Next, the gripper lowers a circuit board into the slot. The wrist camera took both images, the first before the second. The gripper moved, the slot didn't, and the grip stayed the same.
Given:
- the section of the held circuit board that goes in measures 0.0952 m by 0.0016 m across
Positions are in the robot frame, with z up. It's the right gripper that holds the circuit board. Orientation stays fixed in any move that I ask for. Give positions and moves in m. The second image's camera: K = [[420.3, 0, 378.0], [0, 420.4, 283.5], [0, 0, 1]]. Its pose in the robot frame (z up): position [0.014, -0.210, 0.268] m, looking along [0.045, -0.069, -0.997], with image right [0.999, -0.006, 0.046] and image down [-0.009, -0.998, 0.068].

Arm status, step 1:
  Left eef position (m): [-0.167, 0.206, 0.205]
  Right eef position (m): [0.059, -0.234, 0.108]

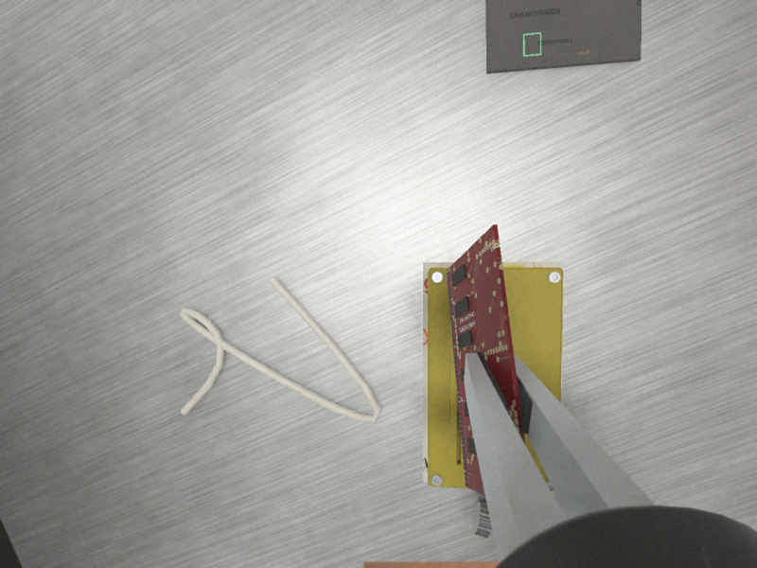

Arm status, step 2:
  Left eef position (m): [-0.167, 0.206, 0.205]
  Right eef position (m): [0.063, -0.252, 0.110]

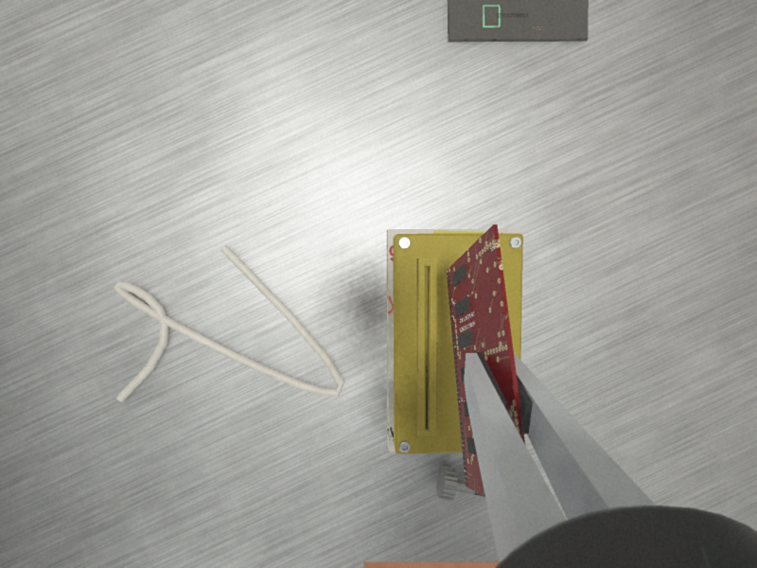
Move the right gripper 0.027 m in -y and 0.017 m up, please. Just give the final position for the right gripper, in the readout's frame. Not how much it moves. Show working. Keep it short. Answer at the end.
Now at [0.063, -0.252, 0.110]
Move by [0.000, -0.027, 0.017]
x: 0.063 + 0.000 = 0.063
y: -0.252 - 0.027 = -0.279
z: 0.110 + 0.017 = 0.127
Answer: [0.063, -0.279, 0.127]
